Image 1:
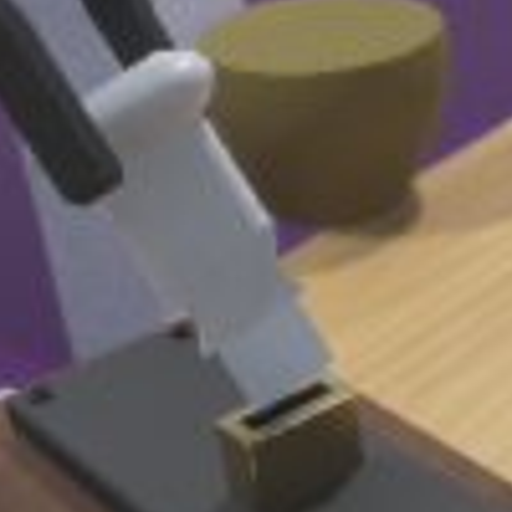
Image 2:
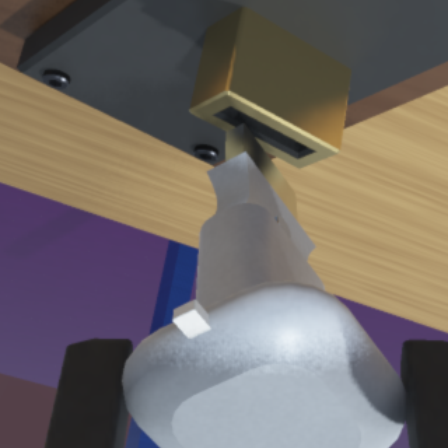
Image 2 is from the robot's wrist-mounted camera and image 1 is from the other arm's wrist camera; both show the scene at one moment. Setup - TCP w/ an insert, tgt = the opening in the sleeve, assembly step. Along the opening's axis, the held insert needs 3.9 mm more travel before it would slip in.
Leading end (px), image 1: (295, 385)
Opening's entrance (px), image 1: (286, 405)
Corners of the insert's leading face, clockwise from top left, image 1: (256, 409), (330, 360), (334, 361), (259, 411)
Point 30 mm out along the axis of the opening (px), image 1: (263, 236)
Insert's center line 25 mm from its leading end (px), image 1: (209, 251)
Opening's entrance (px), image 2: (265, 133)
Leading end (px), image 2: (261, 161)
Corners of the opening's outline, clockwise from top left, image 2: (218, 115), (231, 109), (310, 151), (297, 156)
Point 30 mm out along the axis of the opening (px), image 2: (231, 323)
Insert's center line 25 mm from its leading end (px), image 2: (263, 268)
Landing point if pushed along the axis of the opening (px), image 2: (265, 139)
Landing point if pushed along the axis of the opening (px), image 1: (297, 405)
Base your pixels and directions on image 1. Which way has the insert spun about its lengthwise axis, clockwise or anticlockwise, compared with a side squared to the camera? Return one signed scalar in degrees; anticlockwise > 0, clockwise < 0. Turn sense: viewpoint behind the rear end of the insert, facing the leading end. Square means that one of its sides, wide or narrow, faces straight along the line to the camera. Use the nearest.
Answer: 6
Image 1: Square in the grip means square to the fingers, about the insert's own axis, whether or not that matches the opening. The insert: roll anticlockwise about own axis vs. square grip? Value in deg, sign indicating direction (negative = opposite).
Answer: 31
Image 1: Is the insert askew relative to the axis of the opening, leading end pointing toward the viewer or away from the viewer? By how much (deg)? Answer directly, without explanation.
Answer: Toward, 19 deg
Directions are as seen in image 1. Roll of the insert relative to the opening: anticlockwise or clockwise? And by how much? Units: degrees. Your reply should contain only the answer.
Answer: Clockwise, 18 deg
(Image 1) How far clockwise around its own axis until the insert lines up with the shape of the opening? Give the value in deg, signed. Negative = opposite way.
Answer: -18
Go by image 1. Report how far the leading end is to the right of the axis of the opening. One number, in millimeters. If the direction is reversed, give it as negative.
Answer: 1.8
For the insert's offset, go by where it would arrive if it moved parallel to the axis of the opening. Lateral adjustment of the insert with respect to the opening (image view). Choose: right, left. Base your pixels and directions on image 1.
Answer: Left
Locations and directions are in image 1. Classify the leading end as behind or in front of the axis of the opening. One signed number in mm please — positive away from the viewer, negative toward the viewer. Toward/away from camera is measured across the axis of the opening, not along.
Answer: -0.6
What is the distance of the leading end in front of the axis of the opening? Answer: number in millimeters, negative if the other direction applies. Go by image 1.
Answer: 0.6
